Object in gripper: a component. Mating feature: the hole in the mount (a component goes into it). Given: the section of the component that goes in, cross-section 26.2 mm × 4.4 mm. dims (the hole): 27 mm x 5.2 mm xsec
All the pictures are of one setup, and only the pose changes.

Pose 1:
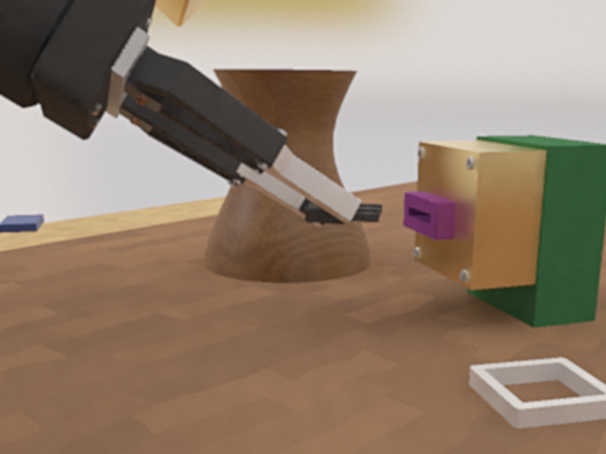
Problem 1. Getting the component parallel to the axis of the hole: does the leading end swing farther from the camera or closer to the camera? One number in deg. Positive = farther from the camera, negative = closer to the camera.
25
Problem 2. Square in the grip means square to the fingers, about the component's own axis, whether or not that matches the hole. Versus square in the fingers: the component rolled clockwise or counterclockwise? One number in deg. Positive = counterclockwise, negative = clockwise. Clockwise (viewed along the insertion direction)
-18
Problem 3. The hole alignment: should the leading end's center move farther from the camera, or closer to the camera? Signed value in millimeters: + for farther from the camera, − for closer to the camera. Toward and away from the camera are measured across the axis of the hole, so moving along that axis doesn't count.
1.7
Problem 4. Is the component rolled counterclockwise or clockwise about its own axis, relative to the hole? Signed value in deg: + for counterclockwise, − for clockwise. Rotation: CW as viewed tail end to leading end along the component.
-3
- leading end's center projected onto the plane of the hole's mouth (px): (420, 210)
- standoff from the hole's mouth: 22.0 mm

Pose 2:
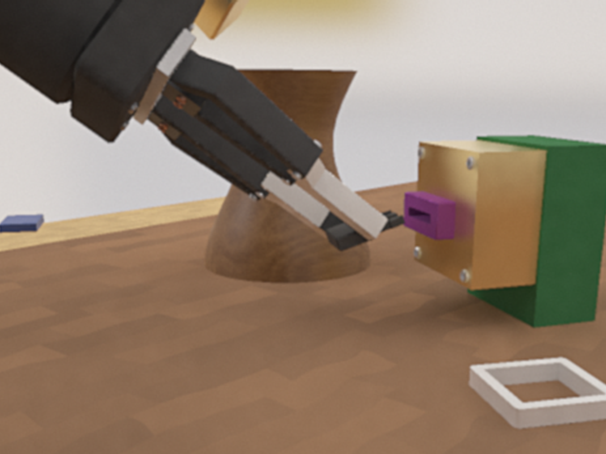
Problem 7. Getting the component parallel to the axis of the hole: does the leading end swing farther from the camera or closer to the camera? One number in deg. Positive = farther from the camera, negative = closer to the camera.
10
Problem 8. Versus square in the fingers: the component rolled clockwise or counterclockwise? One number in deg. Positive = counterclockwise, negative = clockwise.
-9
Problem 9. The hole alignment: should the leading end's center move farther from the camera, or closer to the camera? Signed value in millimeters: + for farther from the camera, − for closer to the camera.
0.0
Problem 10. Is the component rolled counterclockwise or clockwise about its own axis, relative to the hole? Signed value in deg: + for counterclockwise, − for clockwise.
4
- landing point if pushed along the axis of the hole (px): (419, 215)
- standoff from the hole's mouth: 12.0 mm

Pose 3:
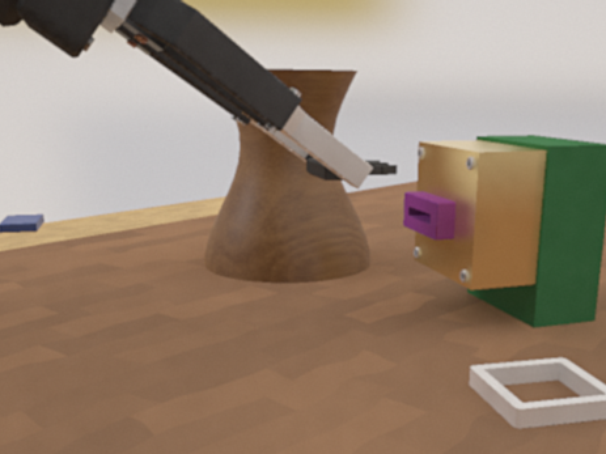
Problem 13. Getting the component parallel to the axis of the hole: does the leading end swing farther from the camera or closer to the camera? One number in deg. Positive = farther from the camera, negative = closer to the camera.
0
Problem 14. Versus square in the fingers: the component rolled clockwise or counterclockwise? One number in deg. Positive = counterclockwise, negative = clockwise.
0
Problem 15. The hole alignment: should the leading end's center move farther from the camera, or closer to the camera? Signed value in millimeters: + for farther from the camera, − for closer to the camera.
15.6
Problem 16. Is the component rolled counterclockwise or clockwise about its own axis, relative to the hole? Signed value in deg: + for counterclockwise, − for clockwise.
0
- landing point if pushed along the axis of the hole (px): (431, 165)
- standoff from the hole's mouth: 23.3 mm

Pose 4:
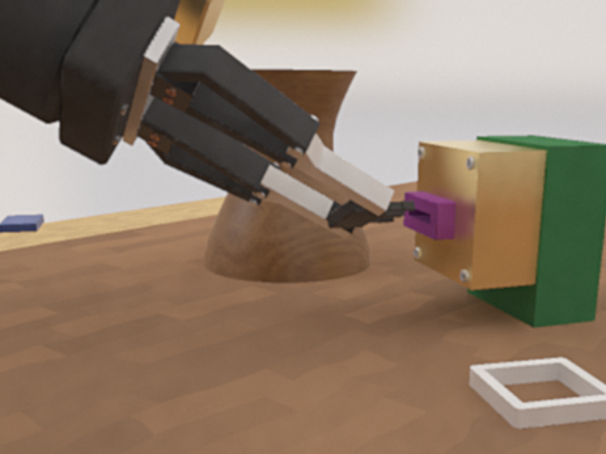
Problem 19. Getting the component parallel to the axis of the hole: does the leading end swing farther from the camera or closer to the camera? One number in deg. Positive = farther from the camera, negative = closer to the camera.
-8
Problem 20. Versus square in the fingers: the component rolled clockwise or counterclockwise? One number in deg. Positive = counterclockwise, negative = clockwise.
0
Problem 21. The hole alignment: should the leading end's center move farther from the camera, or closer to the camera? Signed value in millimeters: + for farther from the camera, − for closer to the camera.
0.3
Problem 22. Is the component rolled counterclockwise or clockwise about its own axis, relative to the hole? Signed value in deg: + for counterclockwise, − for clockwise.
26
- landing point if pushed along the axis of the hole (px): (419, 211)
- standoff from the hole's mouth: 9.3 mm

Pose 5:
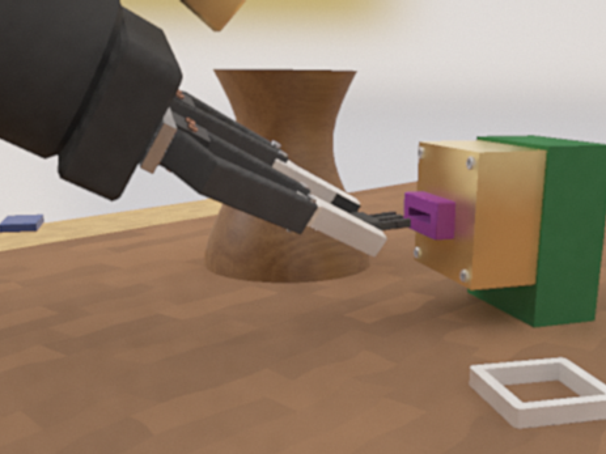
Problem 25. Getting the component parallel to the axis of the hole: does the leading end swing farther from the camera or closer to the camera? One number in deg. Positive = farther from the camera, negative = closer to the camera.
4
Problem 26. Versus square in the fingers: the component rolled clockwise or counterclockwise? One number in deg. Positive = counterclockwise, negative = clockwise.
14
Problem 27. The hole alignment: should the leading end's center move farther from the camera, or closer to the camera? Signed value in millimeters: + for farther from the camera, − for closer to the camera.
-3.3
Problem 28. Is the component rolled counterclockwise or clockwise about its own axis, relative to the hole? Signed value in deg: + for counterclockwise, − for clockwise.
0
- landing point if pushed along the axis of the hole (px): (416, 218)
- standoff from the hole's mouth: 7.9 mm

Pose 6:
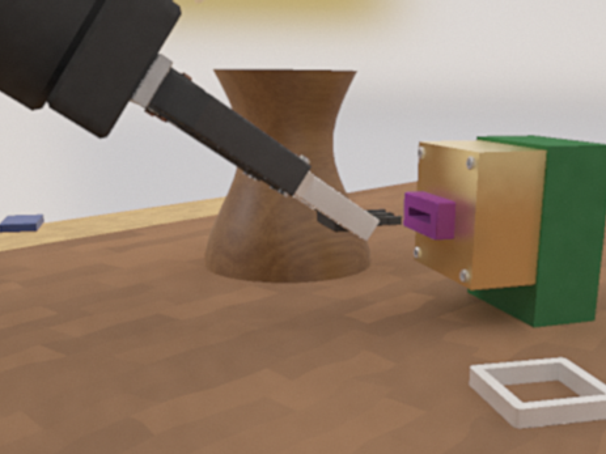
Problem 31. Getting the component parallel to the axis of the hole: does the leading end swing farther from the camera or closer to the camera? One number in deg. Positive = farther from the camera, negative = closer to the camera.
0
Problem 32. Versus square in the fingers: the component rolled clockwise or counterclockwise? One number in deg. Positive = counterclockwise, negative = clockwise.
0
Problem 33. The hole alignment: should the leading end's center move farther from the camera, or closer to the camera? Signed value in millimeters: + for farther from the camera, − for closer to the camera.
0.0
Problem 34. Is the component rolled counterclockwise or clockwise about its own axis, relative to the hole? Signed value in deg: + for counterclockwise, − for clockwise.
0
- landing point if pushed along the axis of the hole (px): (419, 215)
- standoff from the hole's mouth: 14.7 mm

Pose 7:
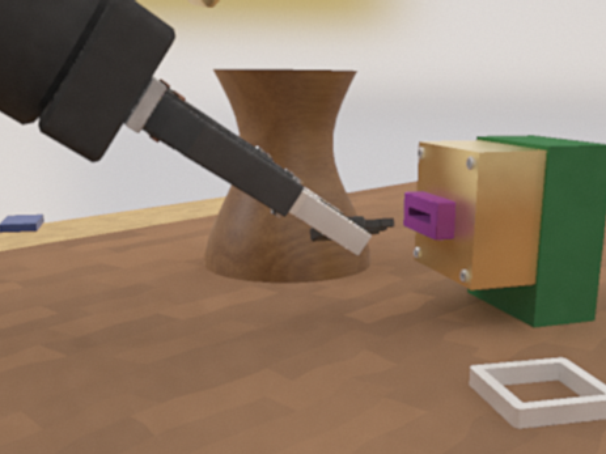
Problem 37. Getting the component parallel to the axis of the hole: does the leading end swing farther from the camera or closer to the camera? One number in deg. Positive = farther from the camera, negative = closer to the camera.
0
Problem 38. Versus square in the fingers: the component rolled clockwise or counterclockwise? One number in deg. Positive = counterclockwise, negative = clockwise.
26
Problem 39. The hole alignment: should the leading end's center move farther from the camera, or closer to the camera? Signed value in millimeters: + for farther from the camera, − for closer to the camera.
-0.8
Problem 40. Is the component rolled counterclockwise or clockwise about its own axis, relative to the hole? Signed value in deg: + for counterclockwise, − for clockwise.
20
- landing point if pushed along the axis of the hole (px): (419, 224)
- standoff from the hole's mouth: 18.5 mm

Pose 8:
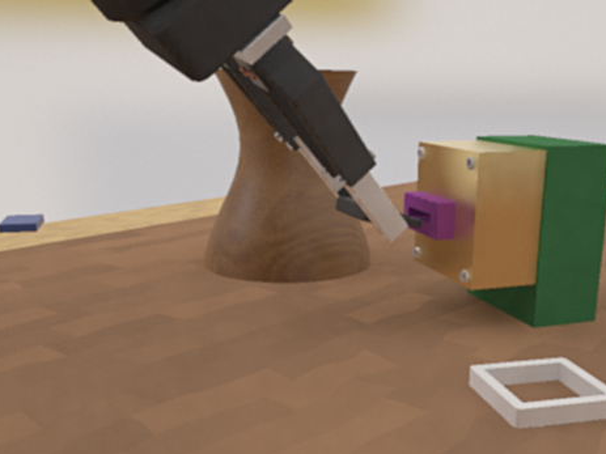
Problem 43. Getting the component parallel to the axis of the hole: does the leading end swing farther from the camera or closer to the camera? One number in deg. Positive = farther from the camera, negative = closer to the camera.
-13
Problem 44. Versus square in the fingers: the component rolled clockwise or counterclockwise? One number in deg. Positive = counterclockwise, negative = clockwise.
8
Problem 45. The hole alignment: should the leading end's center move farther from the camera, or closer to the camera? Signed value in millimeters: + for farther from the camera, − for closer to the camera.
-3.5
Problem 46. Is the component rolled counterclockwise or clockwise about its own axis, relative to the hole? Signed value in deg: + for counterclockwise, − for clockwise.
-2
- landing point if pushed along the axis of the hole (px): (416, 219)
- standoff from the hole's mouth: 4.6 mm
